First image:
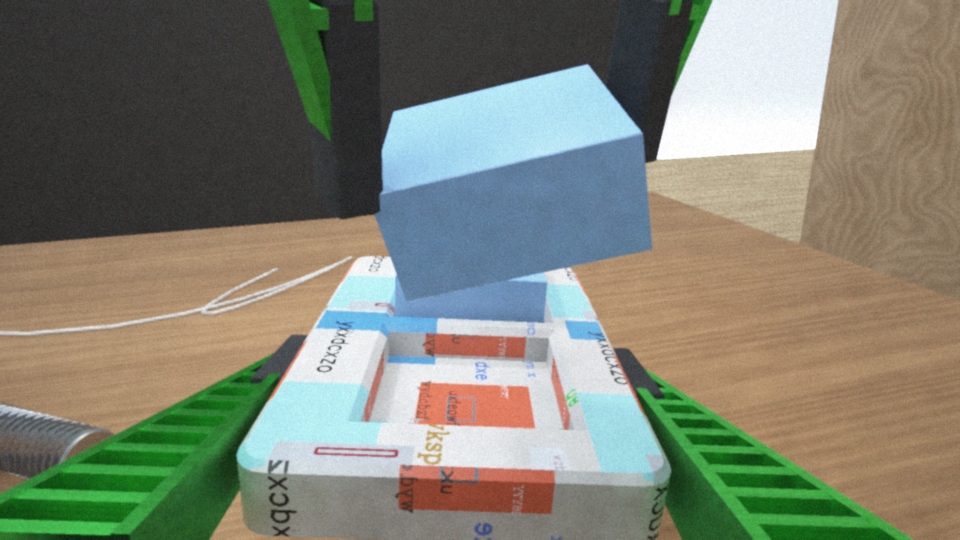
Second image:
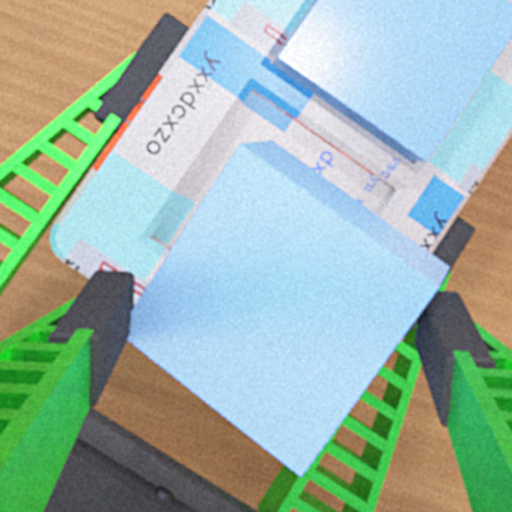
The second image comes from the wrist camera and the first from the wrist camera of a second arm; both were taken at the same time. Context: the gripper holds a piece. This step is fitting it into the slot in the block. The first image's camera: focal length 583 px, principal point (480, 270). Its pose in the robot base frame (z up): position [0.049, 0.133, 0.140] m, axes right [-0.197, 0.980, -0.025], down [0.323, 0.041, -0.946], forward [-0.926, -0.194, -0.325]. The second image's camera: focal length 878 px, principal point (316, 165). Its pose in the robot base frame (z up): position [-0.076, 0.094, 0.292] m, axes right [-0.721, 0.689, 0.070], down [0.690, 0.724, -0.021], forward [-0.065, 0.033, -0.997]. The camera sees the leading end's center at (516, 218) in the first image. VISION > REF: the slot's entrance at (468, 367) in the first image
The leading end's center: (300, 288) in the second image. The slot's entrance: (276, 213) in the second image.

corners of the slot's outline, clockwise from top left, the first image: (388, 324), (549, 331), (575, 424), (358, 416)
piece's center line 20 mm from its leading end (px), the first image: (496, 127)
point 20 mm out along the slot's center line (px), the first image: (472, 291)
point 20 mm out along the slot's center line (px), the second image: (283, 220)
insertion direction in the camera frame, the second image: [-0.13, -0.03, 0.99]
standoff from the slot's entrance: 40.2 mm
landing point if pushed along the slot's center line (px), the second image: (282, 262)
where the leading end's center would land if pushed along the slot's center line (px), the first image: (504, 388)
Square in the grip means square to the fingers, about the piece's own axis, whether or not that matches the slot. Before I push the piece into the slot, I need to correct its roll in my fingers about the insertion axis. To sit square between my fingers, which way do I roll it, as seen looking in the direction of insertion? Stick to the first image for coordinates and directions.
Counterclockwise
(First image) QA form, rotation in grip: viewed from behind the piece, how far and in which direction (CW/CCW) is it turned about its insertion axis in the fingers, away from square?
30° CW
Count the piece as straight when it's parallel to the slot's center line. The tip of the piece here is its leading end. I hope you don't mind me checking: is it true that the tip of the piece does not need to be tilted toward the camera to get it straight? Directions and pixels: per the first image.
No
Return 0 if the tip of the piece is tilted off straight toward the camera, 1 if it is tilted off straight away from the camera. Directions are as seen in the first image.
1
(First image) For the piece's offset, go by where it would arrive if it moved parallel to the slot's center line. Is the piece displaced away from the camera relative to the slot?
No
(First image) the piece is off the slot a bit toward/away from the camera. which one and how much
toward, 8.7 mm
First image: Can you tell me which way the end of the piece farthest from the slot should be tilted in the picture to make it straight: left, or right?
Right
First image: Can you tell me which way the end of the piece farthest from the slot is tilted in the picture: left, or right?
Left
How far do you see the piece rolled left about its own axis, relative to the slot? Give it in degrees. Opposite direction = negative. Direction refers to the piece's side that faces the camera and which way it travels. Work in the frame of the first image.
0
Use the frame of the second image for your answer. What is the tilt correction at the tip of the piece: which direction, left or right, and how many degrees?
Left, 21°
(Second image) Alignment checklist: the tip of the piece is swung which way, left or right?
right
